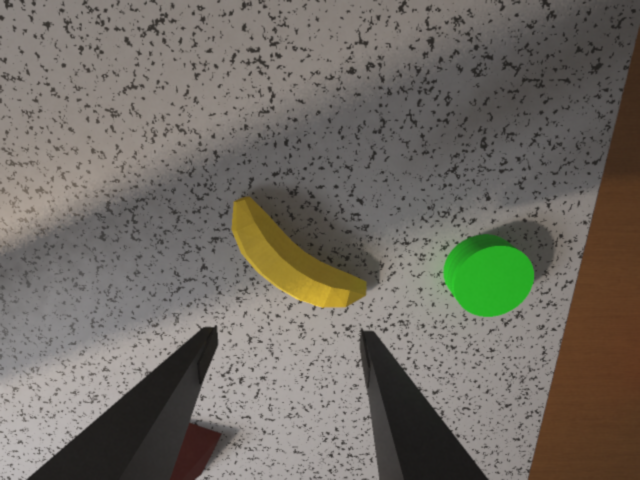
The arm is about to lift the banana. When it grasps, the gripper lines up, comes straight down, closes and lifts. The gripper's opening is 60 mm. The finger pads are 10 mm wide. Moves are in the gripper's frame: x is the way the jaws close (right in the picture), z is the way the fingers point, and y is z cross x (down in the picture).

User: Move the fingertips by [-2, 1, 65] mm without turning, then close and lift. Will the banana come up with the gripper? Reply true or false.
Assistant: false

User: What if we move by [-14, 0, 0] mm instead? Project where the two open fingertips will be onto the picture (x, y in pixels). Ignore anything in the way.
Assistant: [185, 333] and [327, 337]

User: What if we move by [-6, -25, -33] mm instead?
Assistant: [166, 327] and [356, 331]

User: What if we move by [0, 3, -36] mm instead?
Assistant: [191, 406] and [370, 410]

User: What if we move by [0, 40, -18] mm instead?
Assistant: [213, 442] and [358, 445]

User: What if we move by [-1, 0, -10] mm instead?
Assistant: [209, 349] and [360, 352]

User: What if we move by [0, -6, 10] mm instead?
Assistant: [222, 309] and [358, 312]
